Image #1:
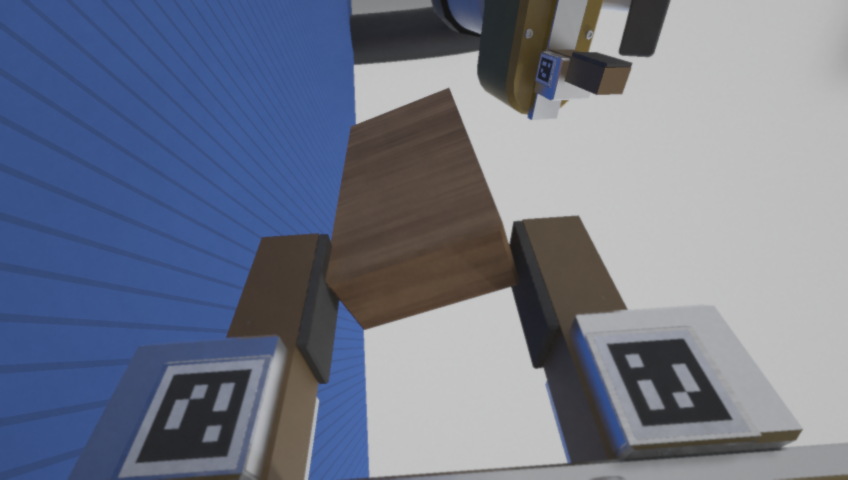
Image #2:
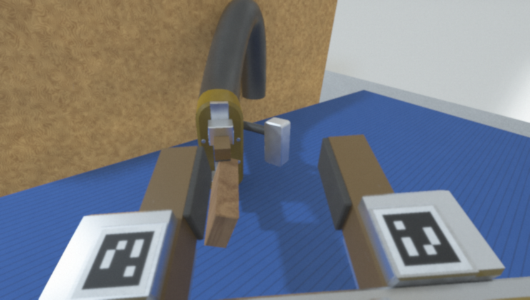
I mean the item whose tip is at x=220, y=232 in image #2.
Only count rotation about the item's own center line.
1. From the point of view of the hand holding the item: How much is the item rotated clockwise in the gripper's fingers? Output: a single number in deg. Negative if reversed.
-17
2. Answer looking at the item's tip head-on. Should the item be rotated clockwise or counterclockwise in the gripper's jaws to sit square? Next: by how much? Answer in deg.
17 deg counterclockwise
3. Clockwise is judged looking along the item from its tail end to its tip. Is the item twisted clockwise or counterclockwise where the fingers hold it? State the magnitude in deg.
17 deg counterclockwise
